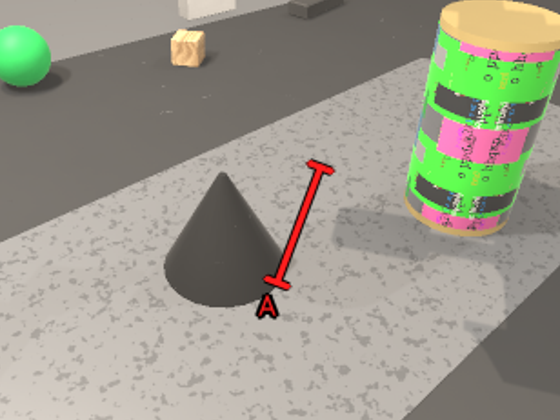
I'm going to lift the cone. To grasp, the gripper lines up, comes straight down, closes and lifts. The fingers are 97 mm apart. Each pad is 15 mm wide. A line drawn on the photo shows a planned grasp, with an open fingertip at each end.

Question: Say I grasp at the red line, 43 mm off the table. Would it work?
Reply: No
